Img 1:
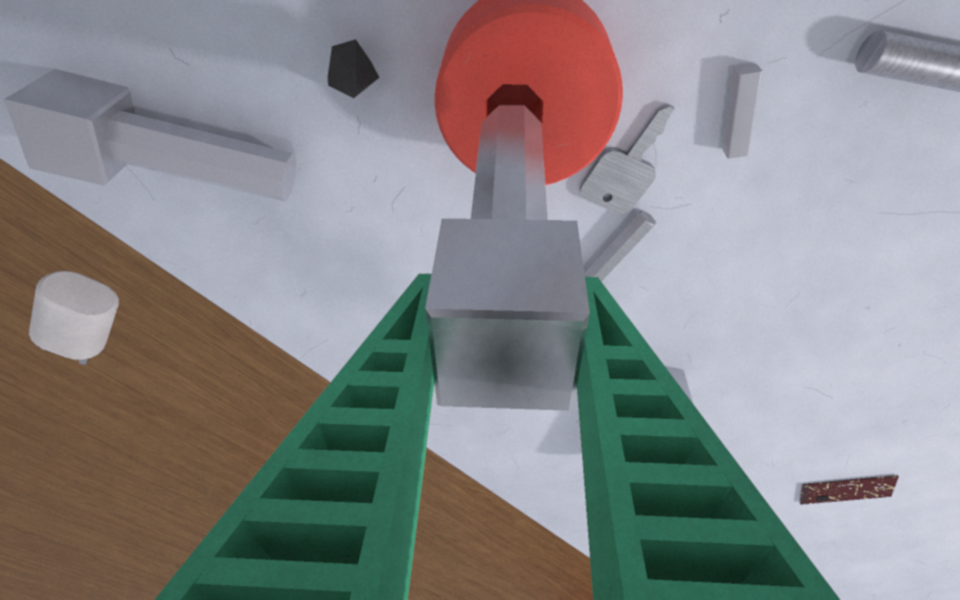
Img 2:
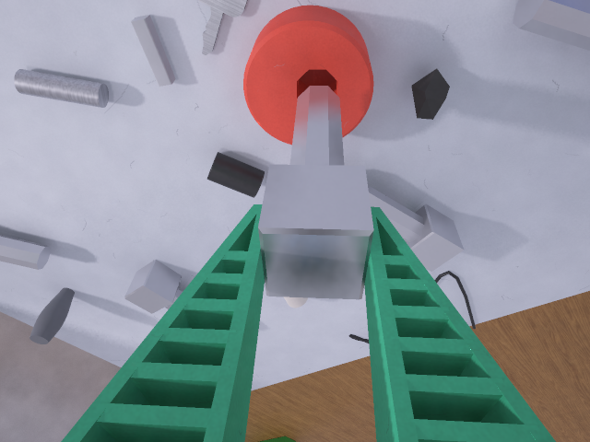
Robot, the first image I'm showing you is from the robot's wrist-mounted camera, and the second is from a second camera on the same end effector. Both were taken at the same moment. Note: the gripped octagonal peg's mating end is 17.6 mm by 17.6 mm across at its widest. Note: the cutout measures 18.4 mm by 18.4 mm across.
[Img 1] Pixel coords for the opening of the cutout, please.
(513, 113)
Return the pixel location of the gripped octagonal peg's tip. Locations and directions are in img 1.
(511, 134)
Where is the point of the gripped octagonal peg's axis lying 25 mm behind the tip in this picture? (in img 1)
(509, 178)
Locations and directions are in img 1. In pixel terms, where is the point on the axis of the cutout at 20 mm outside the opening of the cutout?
(513, 142)
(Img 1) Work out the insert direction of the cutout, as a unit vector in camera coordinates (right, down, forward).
[0.06, -0.68, 0.73]
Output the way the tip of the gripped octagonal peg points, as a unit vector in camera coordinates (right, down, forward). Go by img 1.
[0.06, -0.68, 0.73]
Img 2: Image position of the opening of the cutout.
(317, 89)
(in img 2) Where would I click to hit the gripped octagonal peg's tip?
(318, 105)
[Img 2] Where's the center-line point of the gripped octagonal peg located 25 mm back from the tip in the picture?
(317, 136)
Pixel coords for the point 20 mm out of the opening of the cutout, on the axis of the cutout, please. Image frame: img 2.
(316, 110)
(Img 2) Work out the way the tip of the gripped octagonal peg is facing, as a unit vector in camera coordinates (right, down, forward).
[0.06, -0.68, 0.73]
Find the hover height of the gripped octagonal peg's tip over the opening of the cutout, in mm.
15
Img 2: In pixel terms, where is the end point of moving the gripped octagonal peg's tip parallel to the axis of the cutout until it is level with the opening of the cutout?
(318, 90)
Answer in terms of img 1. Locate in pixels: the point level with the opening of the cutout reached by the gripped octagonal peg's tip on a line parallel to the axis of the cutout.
(511, 112)
